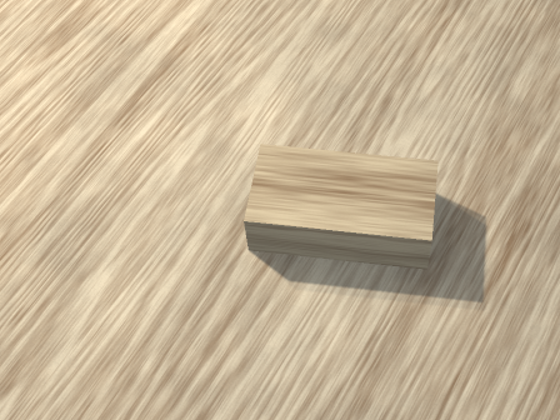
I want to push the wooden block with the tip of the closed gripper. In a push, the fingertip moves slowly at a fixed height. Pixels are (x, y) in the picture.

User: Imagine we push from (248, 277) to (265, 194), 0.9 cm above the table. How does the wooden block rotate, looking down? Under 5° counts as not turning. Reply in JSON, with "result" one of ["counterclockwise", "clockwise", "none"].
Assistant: {"result": "clockwise"}
